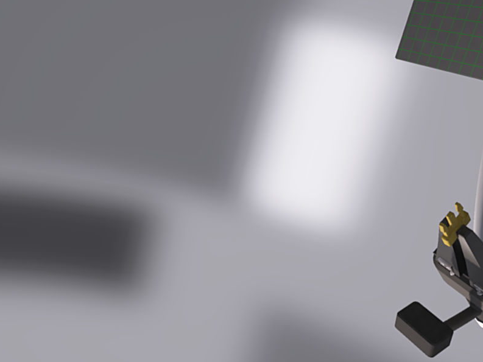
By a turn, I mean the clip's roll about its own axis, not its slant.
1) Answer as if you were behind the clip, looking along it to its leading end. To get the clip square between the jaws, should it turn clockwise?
No
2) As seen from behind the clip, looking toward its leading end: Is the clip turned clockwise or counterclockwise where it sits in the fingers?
Clockwise
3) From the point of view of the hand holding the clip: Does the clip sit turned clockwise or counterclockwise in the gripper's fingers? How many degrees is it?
5° clockwise
